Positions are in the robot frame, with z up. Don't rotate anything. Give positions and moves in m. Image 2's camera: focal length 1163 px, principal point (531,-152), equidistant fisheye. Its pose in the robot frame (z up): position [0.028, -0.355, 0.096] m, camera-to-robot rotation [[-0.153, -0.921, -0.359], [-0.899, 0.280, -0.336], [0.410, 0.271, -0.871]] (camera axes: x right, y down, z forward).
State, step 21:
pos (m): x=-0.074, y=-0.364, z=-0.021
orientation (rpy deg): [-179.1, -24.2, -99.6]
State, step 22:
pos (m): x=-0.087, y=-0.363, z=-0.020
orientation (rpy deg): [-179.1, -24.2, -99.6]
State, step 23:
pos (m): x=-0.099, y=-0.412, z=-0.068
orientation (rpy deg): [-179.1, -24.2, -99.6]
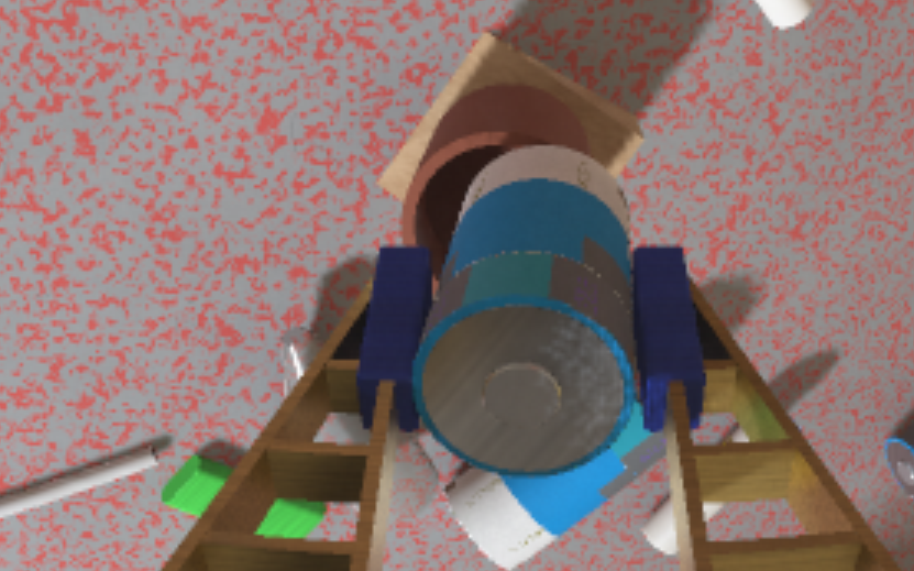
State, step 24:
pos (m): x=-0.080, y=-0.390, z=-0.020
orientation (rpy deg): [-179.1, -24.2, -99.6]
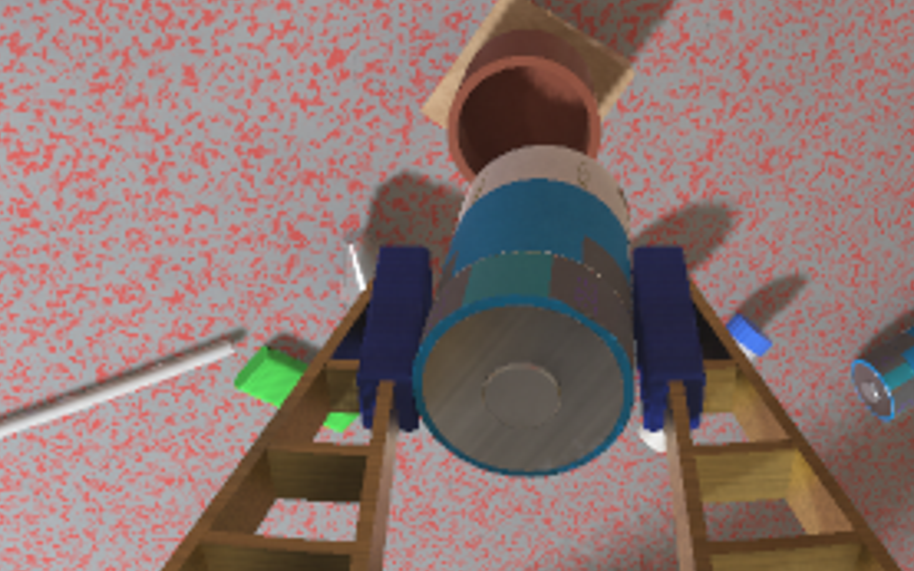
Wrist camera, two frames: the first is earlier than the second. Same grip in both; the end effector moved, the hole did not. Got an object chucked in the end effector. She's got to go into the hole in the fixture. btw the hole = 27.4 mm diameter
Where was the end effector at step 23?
x=-0.099, y=-0.412, z=-0.068

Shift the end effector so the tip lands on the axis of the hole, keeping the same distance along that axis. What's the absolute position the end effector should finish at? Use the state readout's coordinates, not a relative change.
x=-0.078, y=-0.386, z=-0.022

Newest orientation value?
[-179.1, -24.2, -99.6]
